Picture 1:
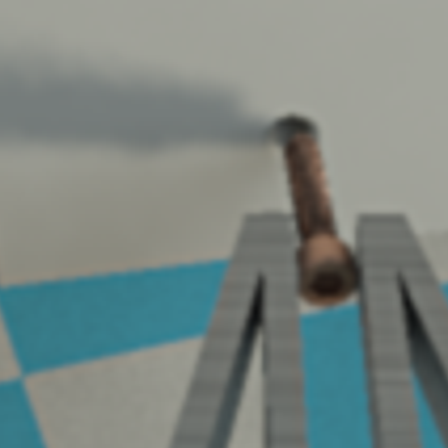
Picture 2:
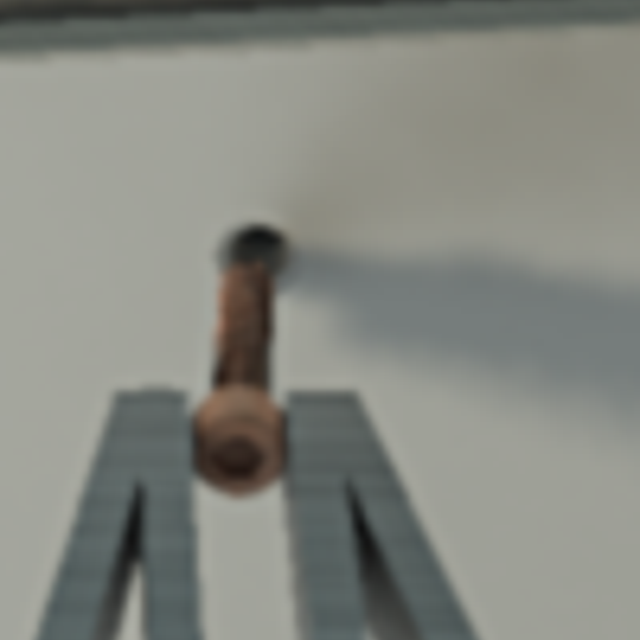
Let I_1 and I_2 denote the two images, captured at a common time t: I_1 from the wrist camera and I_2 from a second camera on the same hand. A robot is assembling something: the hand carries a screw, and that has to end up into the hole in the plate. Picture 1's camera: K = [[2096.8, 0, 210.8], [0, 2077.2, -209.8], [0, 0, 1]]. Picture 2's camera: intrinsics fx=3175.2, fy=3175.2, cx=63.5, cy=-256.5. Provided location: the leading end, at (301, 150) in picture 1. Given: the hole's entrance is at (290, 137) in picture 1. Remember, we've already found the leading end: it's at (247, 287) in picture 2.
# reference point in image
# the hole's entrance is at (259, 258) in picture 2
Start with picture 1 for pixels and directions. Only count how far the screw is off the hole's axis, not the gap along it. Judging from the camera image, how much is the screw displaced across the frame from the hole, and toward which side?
0.6 mm toward the right
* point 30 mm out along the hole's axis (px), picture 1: (342, 403)
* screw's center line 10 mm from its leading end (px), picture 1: (316, 226)
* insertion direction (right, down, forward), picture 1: [-0.08, -0.46, 0.89]
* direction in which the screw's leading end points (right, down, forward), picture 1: [-0.07, -0.42, 0.91]
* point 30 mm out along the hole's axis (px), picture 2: (236, 546)
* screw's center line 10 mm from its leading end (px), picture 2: (242, 383)
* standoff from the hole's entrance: 2.5 mm
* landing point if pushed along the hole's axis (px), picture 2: (249, 267)
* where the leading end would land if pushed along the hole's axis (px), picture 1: (297, 131)
